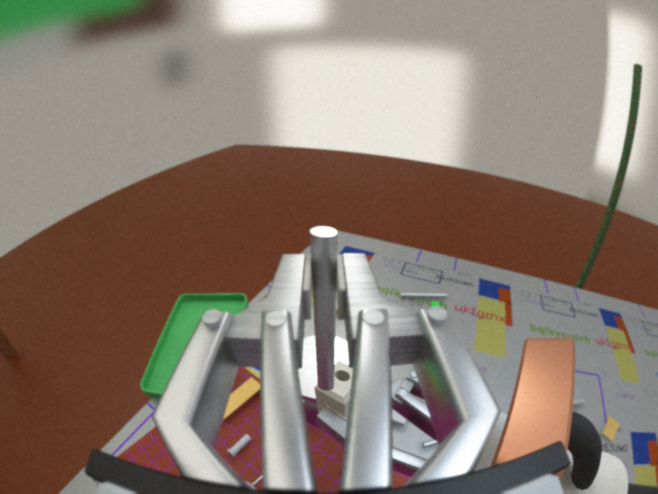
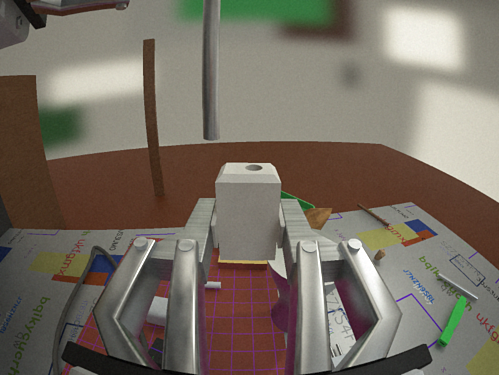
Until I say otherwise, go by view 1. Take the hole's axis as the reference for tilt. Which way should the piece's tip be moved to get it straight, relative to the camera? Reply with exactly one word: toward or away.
toward

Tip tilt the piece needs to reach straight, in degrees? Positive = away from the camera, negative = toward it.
-2°

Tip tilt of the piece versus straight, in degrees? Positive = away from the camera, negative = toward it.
+2°

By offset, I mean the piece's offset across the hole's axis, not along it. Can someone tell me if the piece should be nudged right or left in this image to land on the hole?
It should be nudged right.

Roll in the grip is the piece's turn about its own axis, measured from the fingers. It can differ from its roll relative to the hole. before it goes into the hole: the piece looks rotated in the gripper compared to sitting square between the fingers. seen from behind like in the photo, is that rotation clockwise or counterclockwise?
clockwise

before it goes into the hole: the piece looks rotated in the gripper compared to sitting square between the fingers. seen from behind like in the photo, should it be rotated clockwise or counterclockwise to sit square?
counterclockwise

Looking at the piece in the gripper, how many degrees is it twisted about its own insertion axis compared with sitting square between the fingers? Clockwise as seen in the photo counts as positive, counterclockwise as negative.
17°

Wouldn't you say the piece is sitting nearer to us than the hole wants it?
Yes

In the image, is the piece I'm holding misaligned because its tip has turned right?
No

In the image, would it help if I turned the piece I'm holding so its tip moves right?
Yes

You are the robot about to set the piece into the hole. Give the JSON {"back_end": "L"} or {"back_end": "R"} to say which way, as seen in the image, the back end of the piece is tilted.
{"back_end": "R"}

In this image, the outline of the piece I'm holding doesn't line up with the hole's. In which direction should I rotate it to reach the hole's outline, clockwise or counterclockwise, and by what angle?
Clockwise, 20°.
